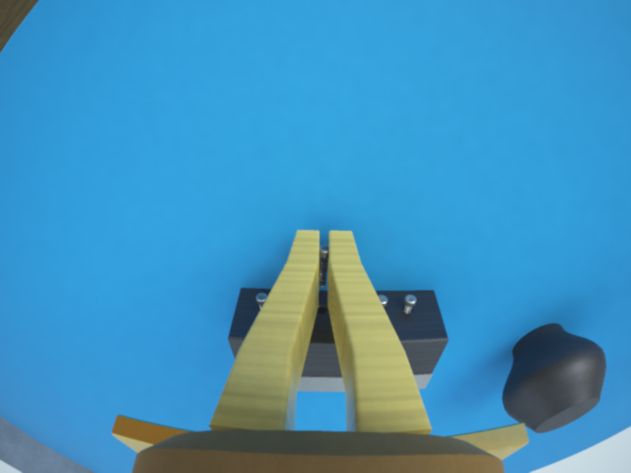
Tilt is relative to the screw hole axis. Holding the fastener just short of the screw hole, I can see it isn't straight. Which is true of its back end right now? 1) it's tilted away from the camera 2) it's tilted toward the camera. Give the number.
1

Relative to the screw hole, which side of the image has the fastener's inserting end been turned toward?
Left

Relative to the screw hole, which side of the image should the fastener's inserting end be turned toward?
Right
